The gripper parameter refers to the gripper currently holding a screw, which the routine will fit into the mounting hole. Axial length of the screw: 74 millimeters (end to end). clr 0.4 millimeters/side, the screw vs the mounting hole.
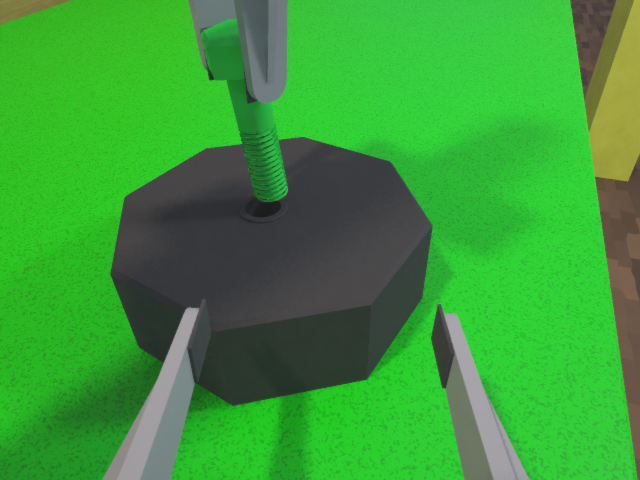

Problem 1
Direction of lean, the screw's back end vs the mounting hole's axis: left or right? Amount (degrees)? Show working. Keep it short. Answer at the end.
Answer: Leading end at [271, 192]
50 mm back along its center line: [249, 90]
If it were straight, that would be at [260, 87]
The difference has a component of 11.9 px left
At about 2.53 px/mm, that's 11.9 / 2.53 = 4.7 mm
Its back end leans asin(4.7 / 50) = 5° that way, so its leading end points right
Answer: 5 deg left

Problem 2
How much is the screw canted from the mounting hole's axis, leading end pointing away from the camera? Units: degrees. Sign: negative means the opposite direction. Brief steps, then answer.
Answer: If it were straight, the screw would be seen about 57° from end-on
It's seen about 55° from end-on
Its back end leans 57 - 55 = 2° towards the camera, so its leading end points away from the camera
Answer: 2

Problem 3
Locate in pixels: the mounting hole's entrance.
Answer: [262, 206]

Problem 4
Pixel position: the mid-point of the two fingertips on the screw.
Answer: [244, 86]

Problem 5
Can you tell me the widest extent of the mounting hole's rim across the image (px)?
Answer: 36

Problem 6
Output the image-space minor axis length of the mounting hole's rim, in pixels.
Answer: 20

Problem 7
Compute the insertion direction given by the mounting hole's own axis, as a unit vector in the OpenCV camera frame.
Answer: [0.03, 0.78, 0.62]

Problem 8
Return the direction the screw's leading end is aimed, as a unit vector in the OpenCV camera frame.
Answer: [0.11, 0.74, 0.66]

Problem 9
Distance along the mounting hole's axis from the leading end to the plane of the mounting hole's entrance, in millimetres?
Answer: 5.6 mm

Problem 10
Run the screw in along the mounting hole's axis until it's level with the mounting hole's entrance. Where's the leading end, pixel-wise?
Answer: [272, 202]
